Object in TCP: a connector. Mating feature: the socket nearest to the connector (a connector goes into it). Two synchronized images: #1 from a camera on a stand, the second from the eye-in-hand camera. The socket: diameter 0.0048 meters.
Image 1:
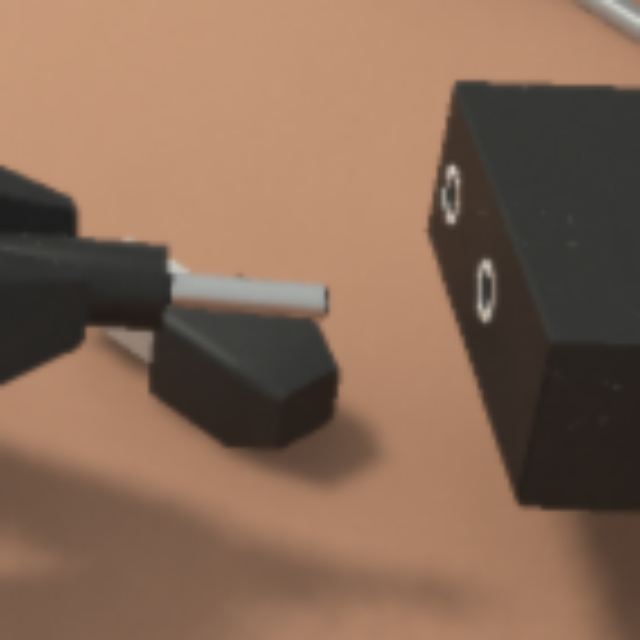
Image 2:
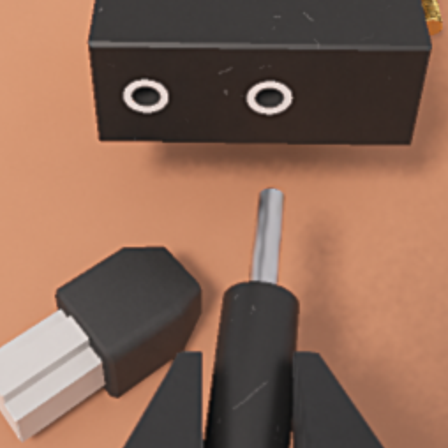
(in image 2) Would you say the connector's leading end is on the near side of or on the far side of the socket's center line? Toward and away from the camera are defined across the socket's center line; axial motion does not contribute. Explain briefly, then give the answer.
Image 2: tip at [272, 193], socket at [269, 97]
Image 1: tip at [328, 302], socket at [486, 290]
Let g be the gap along the axis, d the offset away from image 2's camera, and s the offset to the right in image 2
s ≈ -0.2 mm
In image 2 it looks 13.9 mm out along the axis: 0.71 g + 0.71 d = 13.9
In image 1 it looks 2.1 mm across the axis (down is positive): 0.86 d + 0.51 s = 2.1
Solving: g = 17.0 mm, d = 2.6 mm
So: Far side
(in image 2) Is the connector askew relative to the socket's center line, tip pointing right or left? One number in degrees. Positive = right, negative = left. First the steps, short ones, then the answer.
Tip at [272, 193]
30 mm back along its center line: [252, 389]
If it were straight, that would be at [280, 388]
The difference has a component of 28.3 px left
At about 8.25 px/mm, that's 28.3 / 8.25 = 3.4 mm
Its back end leans asin(3.4 / 30) = 7° that way, so its tip points right
So: 7
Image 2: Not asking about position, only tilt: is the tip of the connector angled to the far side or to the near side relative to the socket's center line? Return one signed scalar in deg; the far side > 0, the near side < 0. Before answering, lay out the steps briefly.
If it were straight, the connector would be seen about 51° from end-on
It's seen about 52° from end-on
Its back end leans 52 - 51 = 1° to the far side, so its tip points to the near side
So: -1
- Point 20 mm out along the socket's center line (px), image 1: [304, 283]
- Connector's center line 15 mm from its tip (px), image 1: [192, 291]
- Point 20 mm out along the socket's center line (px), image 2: [273, 198]
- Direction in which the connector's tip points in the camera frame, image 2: [0.13, -0.67, 0.73]
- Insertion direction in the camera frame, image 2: [0.02, -0.66, 0.75]
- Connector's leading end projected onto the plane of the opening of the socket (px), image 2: [268, 109]
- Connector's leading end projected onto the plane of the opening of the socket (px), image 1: [482, 309]
